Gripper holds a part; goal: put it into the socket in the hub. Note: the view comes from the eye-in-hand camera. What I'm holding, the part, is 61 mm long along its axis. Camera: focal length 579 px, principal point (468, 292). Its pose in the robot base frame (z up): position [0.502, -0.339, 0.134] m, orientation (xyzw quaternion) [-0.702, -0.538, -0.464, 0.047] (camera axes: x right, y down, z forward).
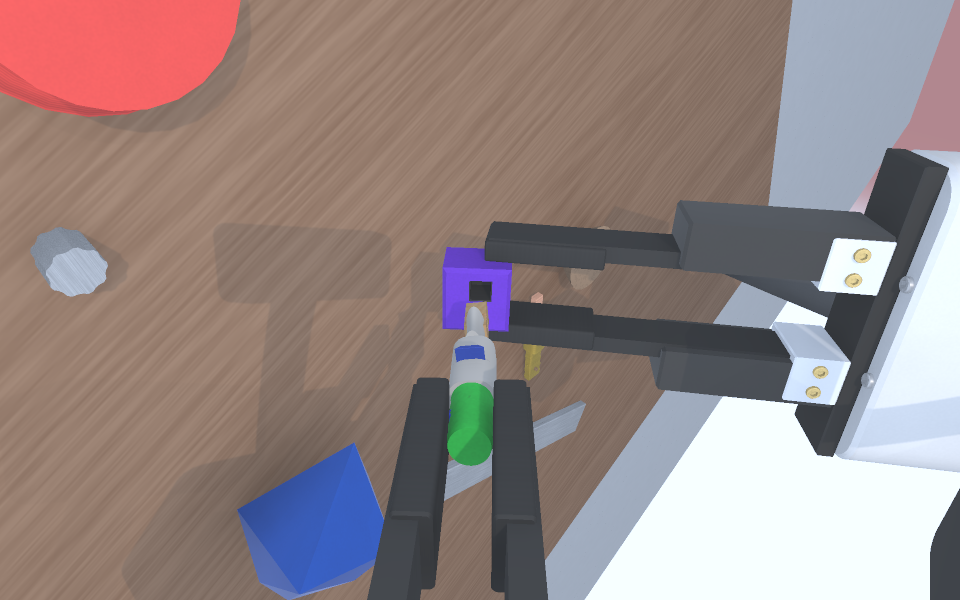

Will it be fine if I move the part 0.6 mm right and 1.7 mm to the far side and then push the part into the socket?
Not yet. That move goes the wrong way. Twist the part 8° clockwise, as seen from its back end. Shift the part 0.6 mm right and 1.7 mm to the near side. Then push it straight in.
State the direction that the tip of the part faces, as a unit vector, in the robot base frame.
[0.18, 0.72, -0.67]
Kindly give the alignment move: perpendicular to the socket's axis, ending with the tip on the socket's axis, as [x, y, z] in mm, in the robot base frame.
[-1.6, 0.6, 0.2]
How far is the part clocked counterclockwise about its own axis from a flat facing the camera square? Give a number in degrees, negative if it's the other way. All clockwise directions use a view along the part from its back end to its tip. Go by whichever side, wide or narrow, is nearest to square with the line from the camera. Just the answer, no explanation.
+9
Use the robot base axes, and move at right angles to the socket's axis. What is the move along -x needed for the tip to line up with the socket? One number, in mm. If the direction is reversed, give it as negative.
+1.6
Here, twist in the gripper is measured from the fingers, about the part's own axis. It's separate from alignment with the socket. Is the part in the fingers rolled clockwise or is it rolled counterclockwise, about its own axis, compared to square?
Counterclockwise
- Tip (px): (477, 311)
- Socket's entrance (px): (480, 291)
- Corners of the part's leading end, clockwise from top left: (466, 302), (486, 301), (488, 319), (468, 320)
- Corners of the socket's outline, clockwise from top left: (470, 281), (491, 282), (490, 301), (469, 300)
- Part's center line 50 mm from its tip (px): (471, 413)
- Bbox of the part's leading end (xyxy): [466, 301, 488, 320]
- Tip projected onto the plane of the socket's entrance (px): (478, 295)
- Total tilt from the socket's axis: 0°
